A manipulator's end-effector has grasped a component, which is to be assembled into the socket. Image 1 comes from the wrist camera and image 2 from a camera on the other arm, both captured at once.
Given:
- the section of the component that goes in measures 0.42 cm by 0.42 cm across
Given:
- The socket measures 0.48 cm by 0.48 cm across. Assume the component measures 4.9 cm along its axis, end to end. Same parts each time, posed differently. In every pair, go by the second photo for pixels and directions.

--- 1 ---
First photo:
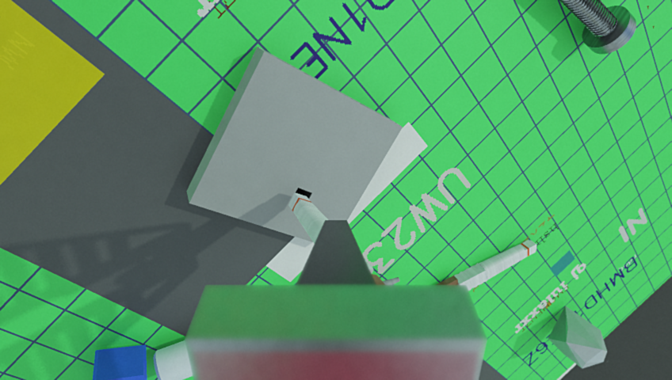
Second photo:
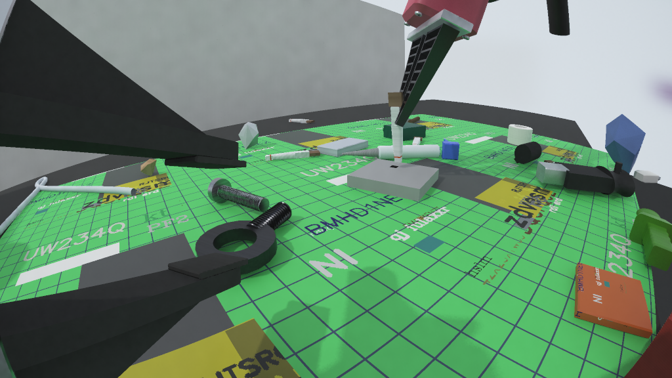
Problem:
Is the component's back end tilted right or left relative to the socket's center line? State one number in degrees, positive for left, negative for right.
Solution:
4
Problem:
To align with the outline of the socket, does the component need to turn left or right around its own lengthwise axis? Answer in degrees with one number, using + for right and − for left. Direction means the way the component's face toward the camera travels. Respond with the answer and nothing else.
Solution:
-2
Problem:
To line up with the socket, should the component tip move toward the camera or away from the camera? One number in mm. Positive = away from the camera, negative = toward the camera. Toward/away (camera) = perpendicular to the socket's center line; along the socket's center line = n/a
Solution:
1.1
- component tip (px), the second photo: [398, 163]

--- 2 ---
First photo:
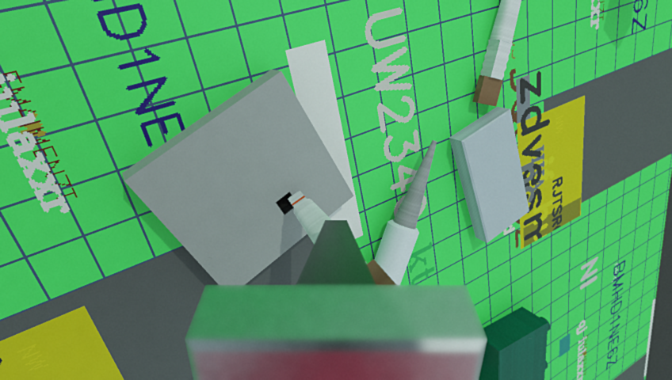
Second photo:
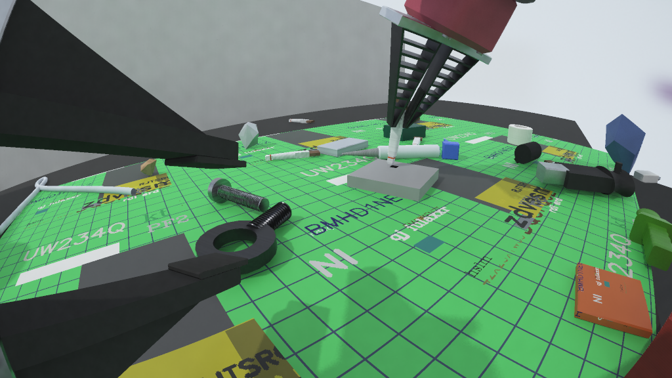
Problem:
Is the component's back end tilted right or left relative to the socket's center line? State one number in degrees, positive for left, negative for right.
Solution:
-8
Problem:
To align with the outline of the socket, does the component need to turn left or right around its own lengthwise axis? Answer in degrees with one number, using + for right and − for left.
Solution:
0
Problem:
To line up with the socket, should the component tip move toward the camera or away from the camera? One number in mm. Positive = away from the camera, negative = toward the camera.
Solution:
-0.6
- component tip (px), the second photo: [390, 163]

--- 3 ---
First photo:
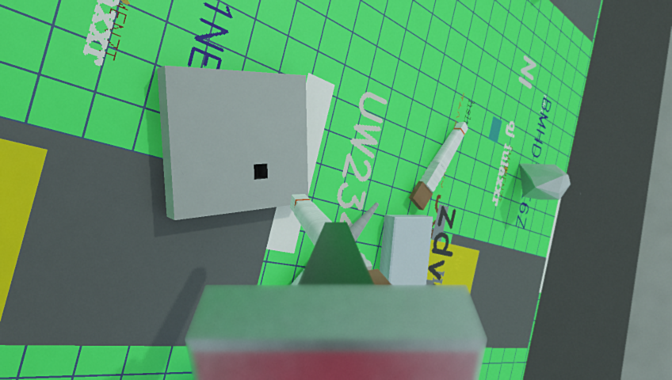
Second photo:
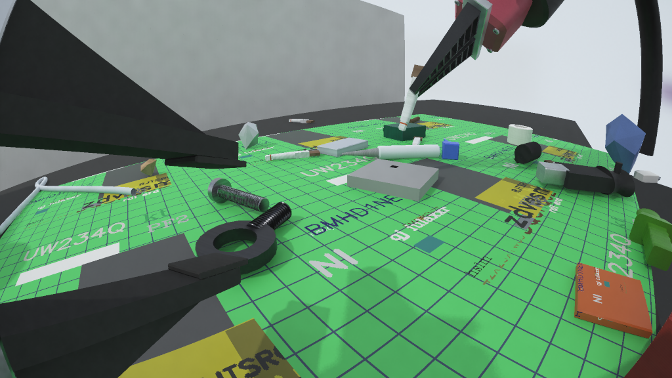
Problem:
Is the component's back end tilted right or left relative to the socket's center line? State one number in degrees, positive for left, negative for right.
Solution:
-16
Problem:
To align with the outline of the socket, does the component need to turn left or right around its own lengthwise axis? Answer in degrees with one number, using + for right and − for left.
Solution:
0
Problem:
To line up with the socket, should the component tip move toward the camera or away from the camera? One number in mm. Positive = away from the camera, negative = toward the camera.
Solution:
-5.0
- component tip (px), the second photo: [401, 130]

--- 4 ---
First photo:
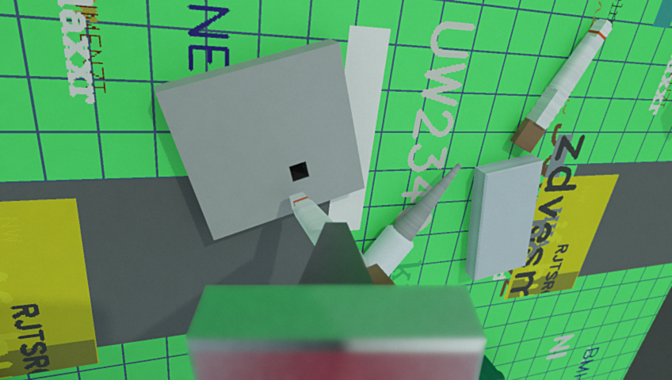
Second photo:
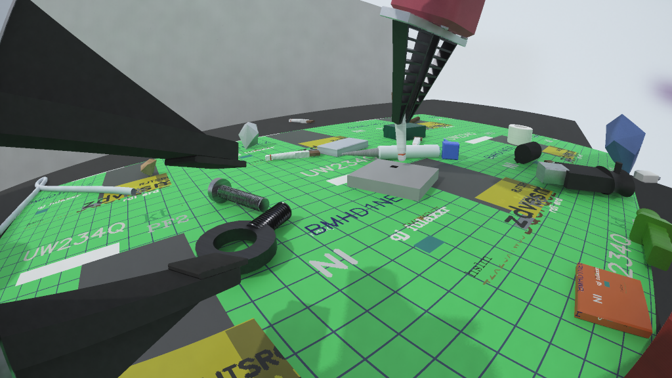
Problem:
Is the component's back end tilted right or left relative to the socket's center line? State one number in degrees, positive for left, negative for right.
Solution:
5
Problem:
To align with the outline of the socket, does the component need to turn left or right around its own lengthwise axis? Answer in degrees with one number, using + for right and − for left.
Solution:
3
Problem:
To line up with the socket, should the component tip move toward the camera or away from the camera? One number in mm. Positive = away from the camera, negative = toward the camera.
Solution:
-4.6
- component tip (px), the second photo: [402, 160]

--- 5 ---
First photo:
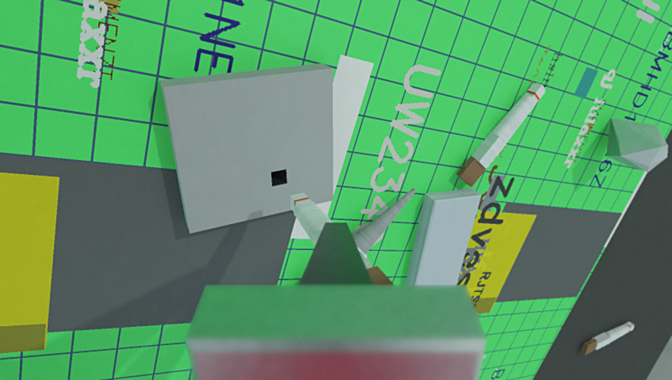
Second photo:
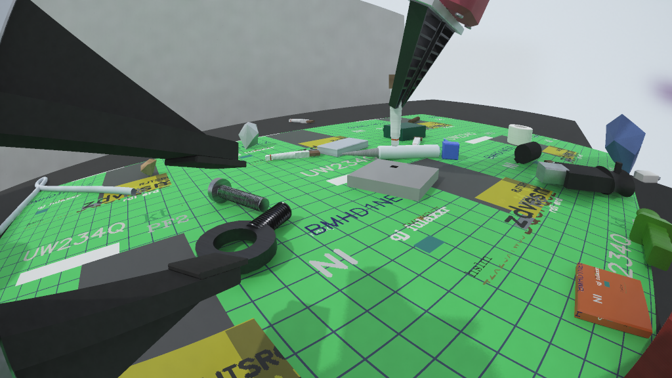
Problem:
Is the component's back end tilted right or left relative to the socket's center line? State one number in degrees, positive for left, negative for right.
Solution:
0
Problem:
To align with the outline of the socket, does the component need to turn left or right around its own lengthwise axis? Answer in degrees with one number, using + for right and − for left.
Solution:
0
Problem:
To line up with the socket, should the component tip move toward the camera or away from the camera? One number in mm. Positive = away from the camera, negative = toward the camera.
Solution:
0.0
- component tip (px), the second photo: [394, 146]
